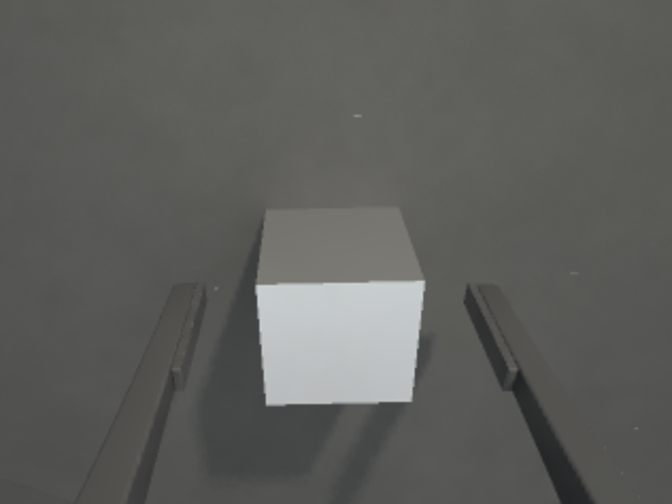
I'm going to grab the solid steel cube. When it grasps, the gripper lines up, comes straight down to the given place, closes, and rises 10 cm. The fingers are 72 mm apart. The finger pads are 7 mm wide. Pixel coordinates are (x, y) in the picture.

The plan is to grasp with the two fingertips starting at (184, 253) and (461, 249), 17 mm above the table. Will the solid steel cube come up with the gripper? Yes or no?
Yes
